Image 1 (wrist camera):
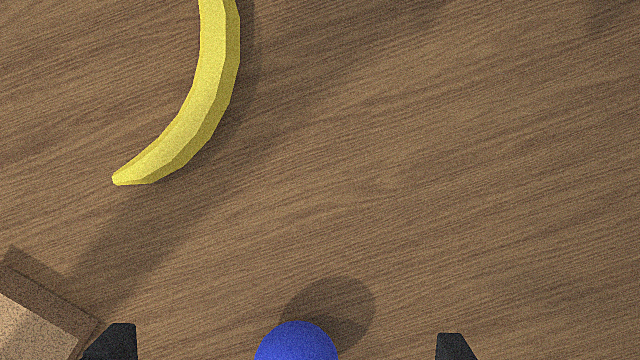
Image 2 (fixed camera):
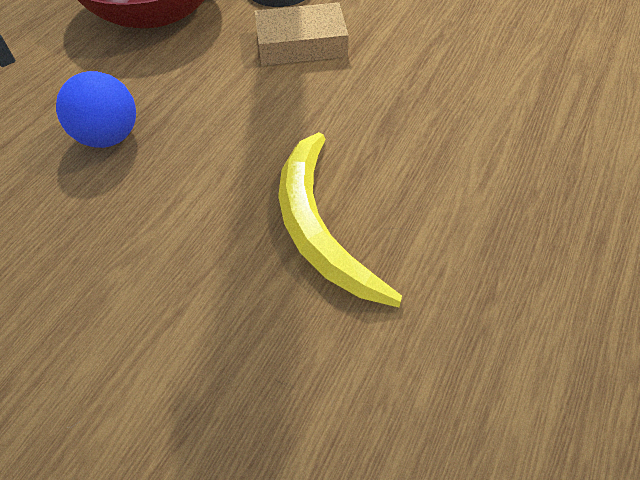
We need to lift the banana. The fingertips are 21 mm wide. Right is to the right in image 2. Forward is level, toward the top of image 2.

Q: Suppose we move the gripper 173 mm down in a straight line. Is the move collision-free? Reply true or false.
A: true
